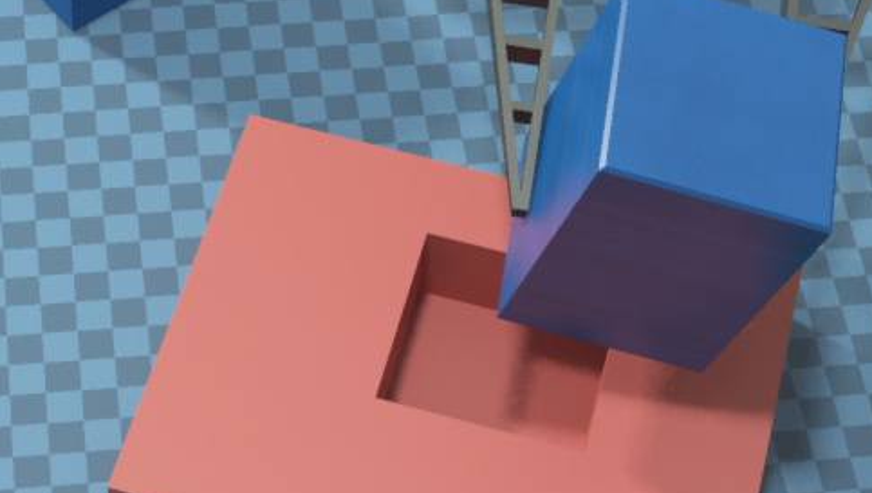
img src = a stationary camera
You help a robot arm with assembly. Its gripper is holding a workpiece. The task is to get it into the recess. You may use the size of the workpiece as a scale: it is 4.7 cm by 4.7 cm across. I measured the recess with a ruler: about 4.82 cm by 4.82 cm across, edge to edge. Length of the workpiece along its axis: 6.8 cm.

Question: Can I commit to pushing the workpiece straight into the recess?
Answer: Not yet. Tilt the workpiece's back end 12° left and 5° farther from the camera, pivoting on its lower end. Twist it 6° clockwise, as seen from its back end. Shift the workpiece 19 mm left and 12 mm closer to the camera. Then slide it straight in.
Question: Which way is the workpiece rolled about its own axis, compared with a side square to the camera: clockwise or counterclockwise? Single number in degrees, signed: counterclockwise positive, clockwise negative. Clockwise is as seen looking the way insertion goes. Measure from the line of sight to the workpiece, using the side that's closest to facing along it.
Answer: 25
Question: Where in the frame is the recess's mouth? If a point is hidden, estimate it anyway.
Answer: [503, 339]
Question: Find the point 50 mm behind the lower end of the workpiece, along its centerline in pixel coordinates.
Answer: [694, 143]
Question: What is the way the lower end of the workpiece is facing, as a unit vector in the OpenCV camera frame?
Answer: [-0.19, 0.42, 0.89]
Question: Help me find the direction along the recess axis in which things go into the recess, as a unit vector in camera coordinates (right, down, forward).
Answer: [-0.02, 0.55, 0.83]
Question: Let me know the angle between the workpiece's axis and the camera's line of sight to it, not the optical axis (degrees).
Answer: 34°
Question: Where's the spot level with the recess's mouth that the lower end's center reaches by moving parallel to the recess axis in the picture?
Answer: [594, 315]
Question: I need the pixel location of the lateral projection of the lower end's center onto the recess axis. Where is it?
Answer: [516, 278]
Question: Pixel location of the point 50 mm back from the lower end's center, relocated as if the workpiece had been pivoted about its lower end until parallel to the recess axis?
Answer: [649, 111]
